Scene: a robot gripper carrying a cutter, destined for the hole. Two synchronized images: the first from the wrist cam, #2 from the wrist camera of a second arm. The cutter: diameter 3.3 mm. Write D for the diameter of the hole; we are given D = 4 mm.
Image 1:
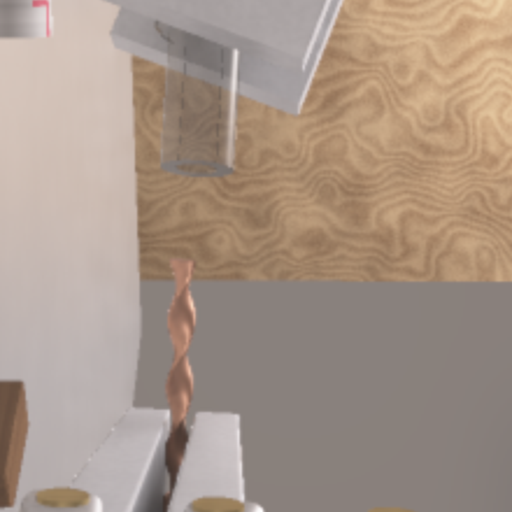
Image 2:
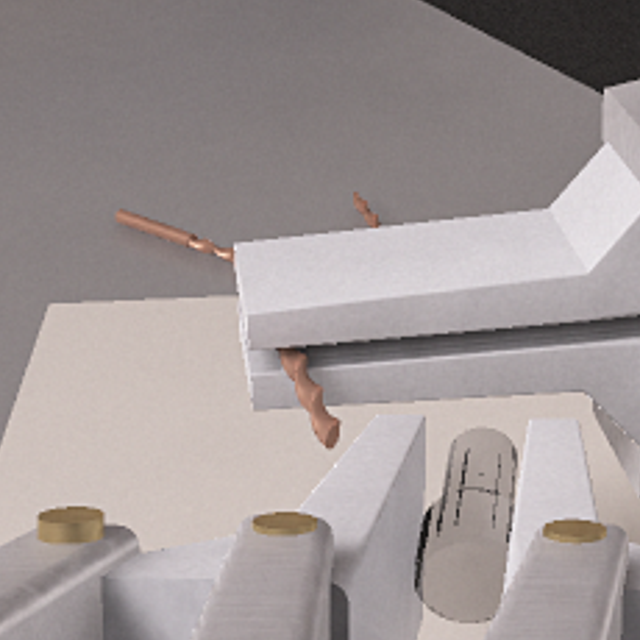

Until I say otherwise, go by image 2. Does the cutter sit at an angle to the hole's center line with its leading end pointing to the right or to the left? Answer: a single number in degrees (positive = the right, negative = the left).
22
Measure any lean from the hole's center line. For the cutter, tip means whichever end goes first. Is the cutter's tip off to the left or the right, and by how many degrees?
The right, 22°
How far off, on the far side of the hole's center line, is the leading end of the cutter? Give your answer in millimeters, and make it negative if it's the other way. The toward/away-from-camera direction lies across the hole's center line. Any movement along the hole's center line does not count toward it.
5
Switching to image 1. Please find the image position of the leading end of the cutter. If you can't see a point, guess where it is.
(183, 260)
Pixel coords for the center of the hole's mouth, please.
(196, 168)
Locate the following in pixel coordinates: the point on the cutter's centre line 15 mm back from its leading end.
(179, 383)
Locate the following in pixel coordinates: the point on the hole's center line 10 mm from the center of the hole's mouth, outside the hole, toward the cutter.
(190, 263)
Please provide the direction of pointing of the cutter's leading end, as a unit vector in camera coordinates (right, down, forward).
[0.05, -0.97, -0.25]
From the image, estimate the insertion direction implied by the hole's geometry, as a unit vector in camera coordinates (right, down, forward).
[0.05, -0.99, 0.13]
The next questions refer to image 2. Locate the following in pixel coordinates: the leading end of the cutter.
(332, 437)
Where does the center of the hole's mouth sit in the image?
(483, 457)
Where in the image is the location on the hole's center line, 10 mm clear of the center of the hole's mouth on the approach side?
(488, 413)
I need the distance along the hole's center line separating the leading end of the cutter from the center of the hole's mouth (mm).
7 mm
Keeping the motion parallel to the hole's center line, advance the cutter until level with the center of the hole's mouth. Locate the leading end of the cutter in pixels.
(323, 468)
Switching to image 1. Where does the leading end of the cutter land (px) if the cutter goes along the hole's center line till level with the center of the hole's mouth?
(186, 202)
